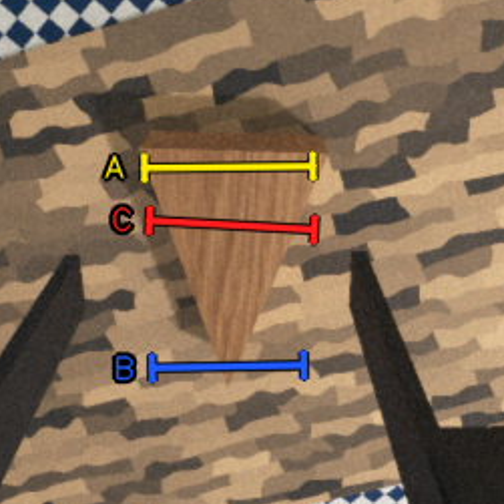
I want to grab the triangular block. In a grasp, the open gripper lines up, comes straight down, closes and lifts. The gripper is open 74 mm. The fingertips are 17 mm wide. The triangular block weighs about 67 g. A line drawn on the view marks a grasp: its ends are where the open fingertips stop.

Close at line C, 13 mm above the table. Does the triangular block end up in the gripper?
Yes
